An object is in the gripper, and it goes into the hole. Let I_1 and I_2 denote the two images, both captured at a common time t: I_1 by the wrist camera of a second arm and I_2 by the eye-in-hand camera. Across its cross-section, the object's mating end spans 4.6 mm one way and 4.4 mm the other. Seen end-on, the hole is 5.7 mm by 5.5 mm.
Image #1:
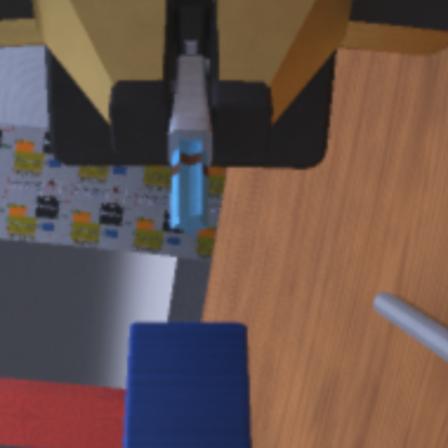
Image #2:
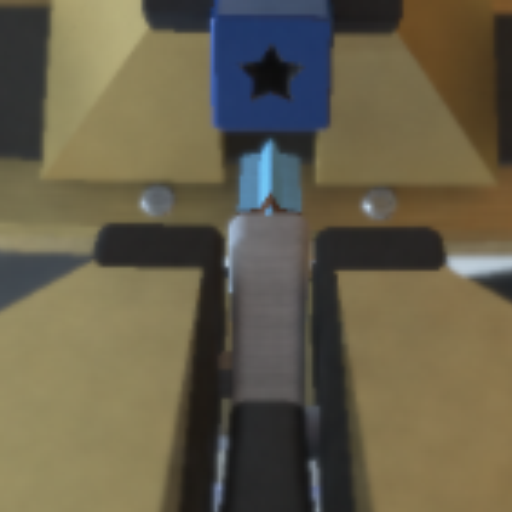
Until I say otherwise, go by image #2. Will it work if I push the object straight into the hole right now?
Yes. It's lined up and straight, so slide it straight in.

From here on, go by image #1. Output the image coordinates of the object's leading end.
[189, 224]

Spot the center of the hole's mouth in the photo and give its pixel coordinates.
[188, 351]

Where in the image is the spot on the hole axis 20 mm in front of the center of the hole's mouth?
[189, 210]

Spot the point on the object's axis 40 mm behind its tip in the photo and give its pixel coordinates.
[191, 39]

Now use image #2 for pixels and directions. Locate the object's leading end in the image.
[270, 164]

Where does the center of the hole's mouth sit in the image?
[271, 75]

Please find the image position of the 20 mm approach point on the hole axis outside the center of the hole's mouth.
[270, 178]

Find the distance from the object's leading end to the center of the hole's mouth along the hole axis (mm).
17.7 mm

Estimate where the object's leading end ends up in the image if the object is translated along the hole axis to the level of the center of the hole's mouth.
[271, 75]

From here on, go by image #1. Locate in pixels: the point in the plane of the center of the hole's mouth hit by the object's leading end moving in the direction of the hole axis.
[188, 351]
